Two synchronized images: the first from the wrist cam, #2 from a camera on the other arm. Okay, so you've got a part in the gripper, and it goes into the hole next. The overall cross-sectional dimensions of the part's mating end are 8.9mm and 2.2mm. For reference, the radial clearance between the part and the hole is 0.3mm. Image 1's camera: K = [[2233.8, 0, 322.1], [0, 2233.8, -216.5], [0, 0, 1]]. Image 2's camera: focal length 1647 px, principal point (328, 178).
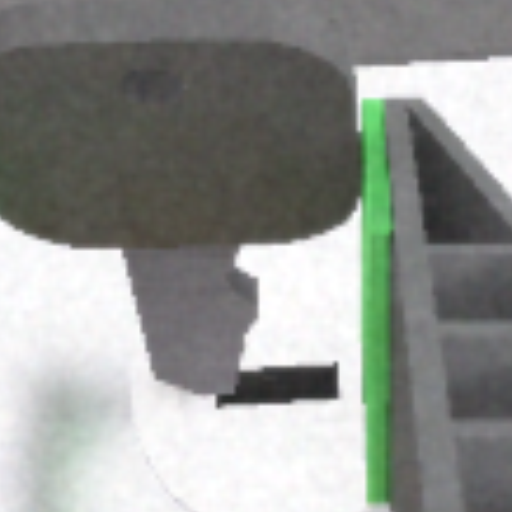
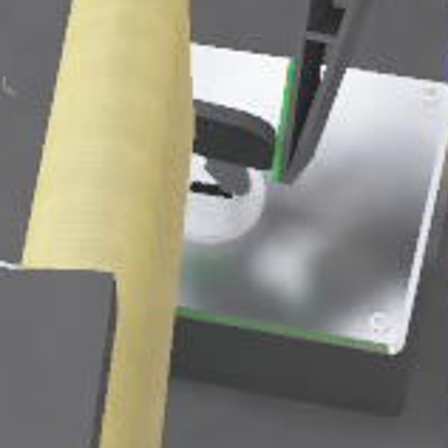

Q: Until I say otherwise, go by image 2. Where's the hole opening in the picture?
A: (211, 189)
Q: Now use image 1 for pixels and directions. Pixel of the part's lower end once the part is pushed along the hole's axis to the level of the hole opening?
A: (217, 387)
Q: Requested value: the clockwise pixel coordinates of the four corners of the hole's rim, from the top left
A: (213, 370), (337, 362), (340, 399), (215, 408)
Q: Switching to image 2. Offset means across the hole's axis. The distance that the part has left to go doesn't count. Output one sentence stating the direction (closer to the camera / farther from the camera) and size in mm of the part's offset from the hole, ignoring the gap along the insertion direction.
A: The part is 1.9 mm closer to the camera.
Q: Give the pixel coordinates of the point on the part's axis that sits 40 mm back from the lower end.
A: (211, 124)
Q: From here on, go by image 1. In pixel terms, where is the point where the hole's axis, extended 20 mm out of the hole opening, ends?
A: (274, 318)
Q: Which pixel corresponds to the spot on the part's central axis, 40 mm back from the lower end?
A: (158, 91)
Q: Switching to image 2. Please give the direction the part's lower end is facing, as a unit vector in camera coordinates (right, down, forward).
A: [0.04, 0.31, 0.95]
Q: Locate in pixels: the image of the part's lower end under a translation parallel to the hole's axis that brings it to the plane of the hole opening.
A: (232, 193)
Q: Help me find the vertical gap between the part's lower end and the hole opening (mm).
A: 2.0 mm
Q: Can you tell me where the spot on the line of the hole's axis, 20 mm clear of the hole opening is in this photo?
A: (201, 138)
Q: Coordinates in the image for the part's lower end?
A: (231, 188)
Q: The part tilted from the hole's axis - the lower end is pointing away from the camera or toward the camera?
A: Away
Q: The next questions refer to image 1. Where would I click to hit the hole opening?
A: (276, 385)
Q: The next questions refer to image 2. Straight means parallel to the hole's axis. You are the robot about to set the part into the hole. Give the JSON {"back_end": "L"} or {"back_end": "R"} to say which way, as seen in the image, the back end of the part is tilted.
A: {"back_end": "L"}
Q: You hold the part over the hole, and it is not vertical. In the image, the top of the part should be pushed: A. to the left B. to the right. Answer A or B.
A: B
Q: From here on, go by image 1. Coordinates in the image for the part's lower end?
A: (217, 382)
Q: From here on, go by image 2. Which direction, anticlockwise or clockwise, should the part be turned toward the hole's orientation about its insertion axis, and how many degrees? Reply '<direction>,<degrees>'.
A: anticlockwise,3.9
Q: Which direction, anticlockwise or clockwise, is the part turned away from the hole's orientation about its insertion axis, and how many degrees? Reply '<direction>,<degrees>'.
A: clockwise,3.9
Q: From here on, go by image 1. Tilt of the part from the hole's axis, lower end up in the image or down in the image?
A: Down
